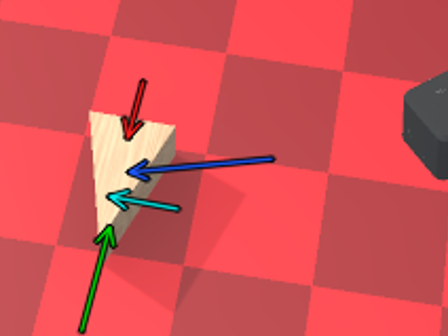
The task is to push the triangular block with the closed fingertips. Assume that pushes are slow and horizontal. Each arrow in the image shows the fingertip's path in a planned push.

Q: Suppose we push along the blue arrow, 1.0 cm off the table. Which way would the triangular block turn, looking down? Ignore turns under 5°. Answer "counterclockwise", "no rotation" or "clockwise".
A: counterclockwise
